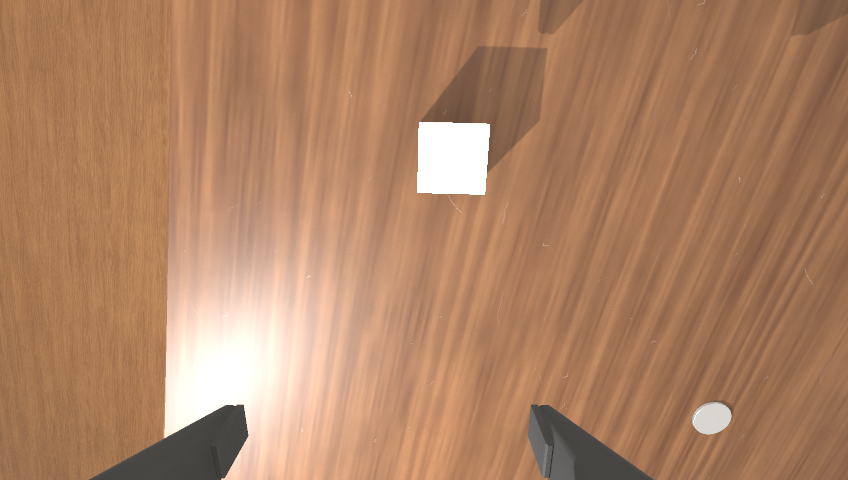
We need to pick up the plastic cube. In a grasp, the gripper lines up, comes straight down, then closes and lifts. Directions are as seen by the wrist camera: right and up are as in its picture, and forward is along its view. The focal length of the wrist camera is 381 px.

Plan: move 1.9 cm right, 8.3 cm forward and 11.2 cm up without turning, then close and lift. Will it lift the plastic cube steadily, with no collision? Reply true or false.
true
